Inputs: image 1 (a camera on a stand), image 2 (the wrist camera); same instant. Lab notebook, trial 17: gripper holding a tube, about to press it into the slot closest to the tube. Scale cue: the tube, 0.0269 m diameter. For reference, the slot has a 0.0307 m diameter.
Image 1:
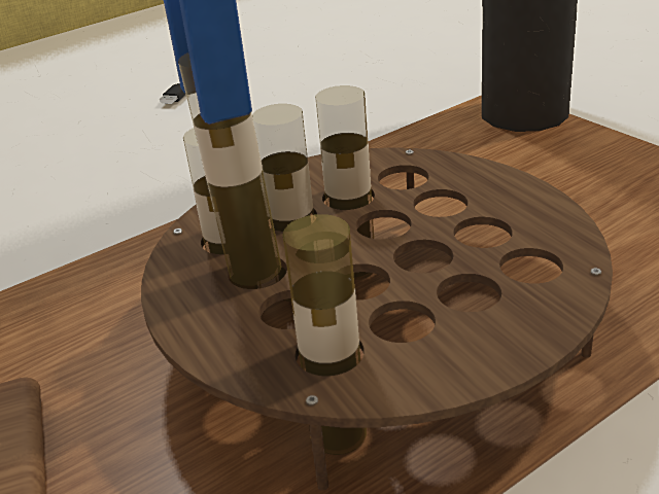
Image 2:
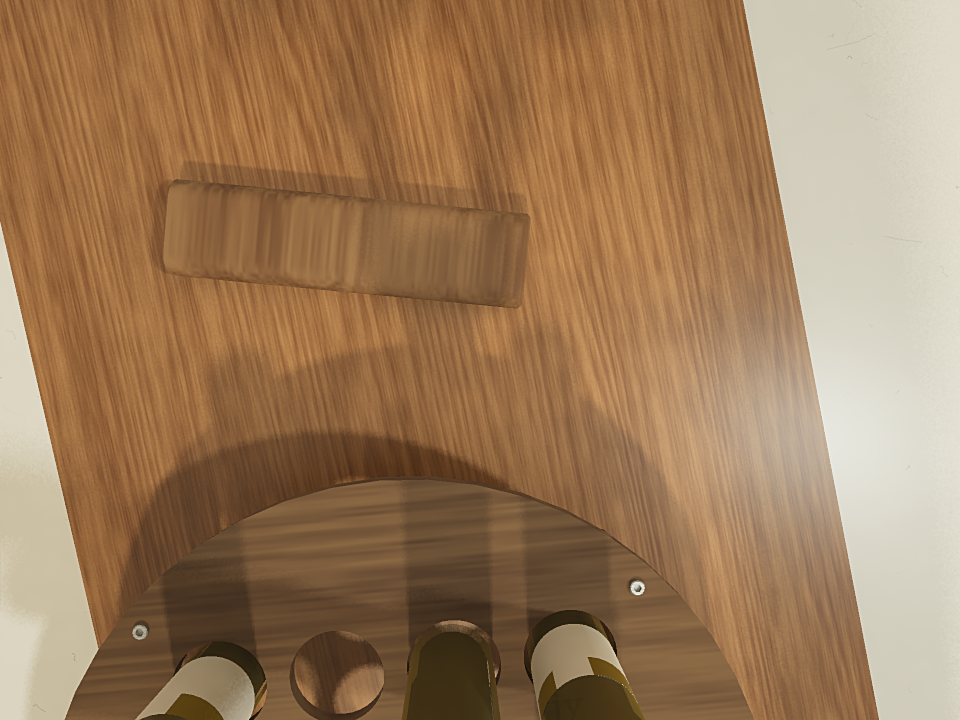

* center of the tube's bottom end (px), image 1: [255, 271]
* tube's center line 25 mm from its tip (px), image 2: [451, 709]
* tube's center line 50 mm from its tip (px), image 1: [237, 186]
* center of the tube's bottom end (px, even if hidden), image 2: [451, 664]
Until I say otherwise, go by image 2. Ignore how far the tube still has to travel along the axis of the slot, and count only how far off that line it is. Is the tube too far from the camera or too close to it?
Too close to the camera, by 1 mm.
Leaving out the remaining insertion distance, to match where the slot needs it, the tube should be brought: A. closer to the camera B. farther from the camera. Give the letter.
B
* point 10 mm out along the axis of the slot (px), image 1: [254, 255]
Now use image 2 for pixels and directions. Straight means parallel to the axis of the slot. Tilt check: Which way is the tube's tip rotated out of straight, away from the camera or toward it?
The tip is rotated 2.2° away from the camera.
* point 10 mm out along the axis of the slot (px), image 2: [453, 684]
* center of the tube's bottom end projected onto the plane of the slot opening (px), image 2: [451, 663]
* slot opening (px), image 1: [257, 271]
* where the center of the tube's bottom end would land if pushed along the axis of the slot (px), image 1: [255, 272]
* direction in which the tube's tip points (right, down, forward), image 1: [0.13, 0.83, 0.54]
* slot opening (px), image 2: [454, 666]
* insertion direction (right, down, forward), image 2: [-0.02, -0.03, 1.00]
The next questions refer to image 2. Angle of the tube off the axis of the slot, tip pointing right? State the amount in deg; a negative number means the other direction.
-1.4
